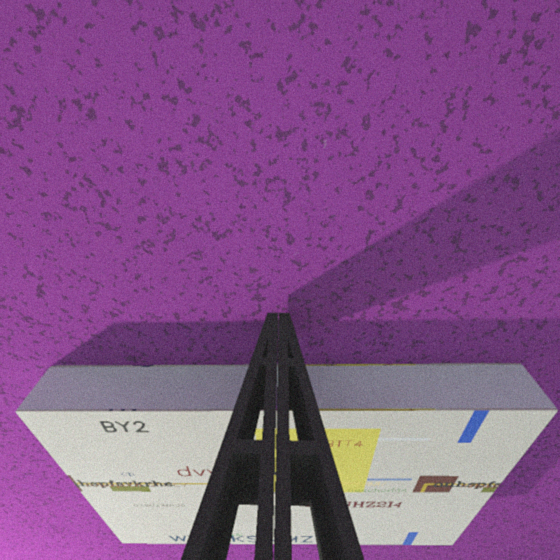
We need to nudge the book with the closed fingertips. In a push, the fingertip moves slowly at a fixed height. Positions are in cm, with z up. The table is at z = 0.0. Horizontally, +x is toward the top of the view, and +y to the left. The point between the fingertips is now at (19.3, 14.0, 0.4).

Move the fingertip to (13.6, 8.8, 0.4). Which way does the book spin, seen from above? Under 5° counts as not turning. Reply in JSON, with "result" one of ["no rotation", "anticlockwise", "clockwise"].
{"result": "clockwise"}

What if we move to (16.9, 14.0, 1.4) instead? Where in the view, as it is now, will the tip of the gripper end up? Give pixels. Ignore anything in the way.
(277, 391)

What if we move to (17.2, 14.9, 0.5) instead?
(257, 368)
